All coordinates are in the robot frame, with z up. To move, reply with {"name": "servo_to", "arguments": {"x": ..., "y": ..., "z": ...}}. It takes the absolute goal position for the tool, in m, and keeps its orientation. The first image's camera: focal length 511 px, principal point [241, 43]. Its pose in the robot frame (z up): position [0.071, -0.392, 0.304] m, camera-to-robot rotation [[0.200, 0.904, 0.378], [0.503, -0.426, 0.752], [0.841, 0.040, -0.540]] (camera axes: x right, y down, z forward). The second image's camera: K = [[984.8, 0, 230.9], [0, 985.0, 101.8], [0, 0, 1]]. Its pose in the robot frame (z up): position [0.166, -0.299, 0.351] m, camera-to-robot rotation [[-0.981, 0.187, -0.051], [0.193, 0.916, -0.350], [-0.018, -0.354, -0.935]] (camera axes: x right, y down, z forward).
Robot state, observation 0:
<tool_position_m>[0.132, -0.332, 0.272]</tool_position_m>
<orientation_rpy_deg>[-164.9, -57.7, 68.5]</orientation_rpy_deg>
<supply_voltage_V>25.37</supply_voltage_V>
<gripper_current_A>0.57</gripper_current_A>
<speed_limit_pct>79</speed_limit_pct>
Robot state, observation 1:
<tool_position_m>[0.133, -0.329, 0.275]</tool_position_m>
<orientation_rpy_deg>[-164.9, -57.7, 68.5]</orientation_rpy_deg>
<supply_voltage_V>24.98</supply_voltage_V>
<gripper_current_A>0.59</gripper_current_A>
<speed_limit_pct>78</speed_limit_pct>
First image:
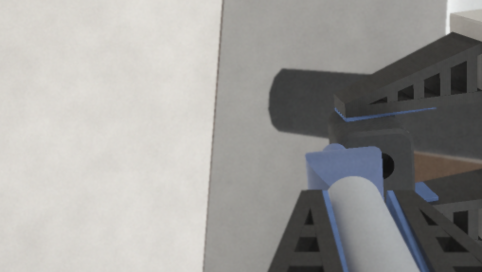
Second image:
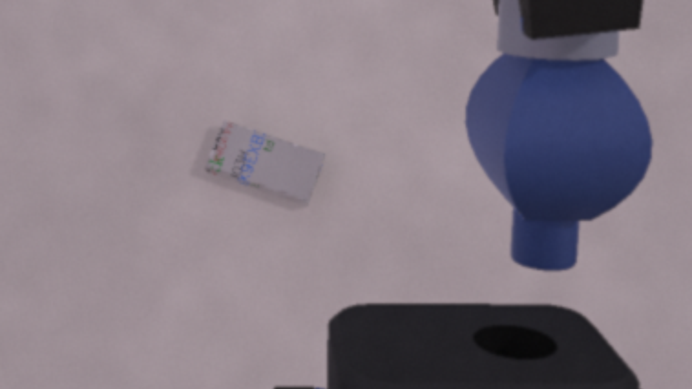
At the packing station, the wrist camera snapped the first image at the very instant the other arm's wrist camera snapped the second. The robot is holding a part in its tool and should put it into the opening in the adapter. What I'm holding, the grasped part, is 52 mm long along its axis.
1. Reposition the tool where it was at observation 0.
{"name": "servo_to", "arguments": {"x": 0.132, "y": -0.332, "z": 0.272}}
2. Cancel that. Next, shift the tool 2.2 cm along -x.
{"name": "servo_to", "arguments": {"x": 0.111, "y": -0.329, "z": 0.275}}
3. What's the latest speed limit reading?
78%
